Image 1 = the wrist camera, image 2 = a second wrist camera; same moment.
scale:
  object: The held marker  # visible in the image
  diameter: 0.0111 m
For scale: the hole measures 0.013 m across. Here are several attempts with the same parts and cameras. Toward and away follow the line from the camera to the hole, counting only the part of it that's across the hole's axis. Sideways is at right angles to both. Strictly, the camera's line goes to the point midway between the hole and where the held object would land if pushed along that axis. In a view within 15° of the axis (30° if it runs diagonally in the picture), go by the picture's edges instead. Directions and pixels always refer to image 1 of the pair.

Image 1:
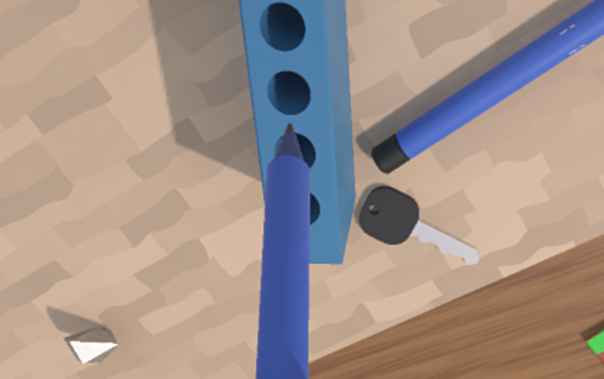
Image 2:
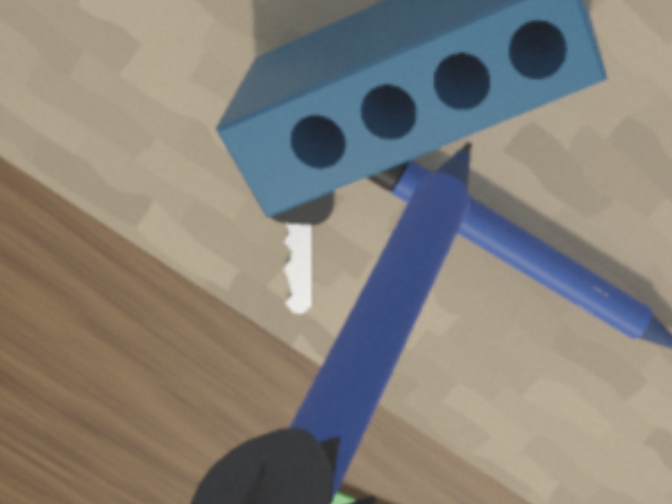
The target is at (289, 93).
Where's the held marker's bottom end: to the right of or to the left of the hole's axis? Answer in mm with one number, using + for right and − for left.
4
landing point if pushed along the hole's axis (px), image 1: (303, 92)

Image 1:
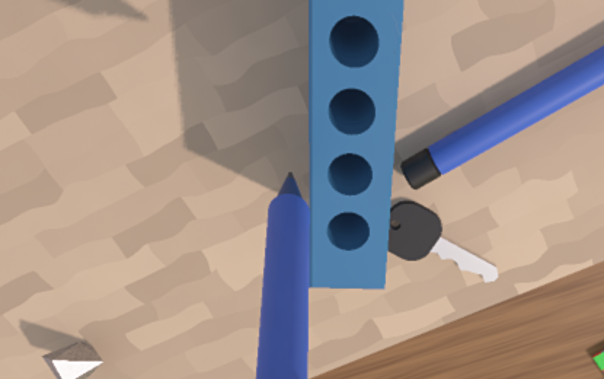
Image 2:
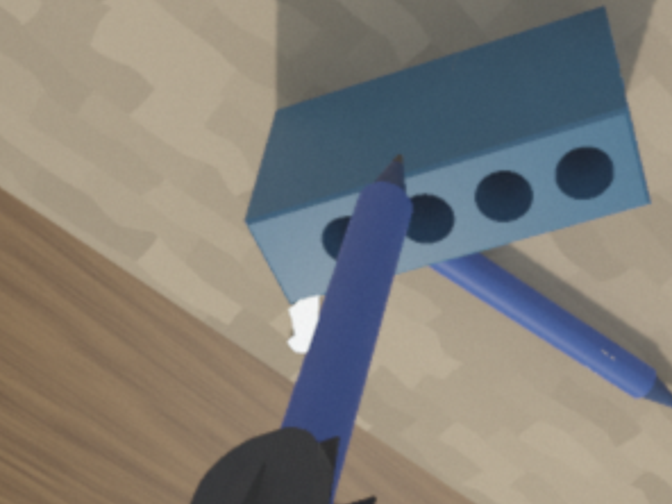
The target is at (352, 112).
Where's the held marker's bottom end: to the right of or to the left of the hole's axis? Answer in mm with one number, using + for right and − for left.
-17
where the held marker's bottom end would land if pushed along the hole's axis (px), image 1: (290, 171)

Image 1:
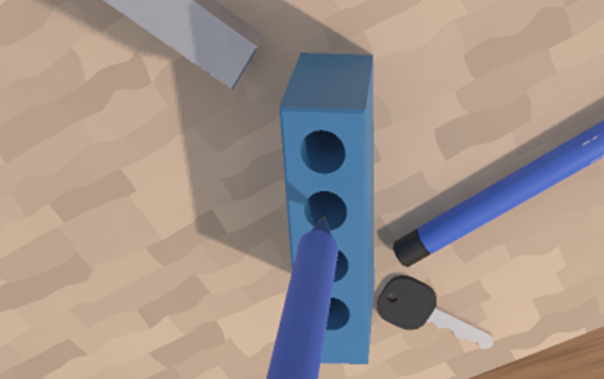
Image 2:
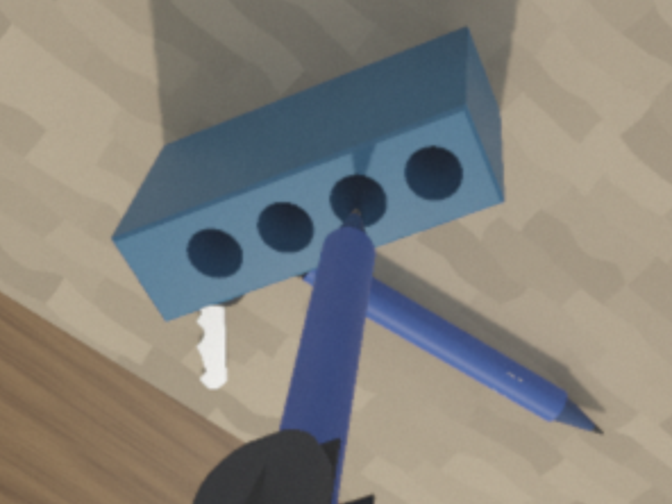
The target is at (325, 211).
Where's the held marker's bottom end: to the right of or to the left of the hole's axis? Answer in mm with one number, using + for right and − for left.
0
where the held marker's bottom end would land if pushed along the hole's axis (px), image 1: (325, 211)
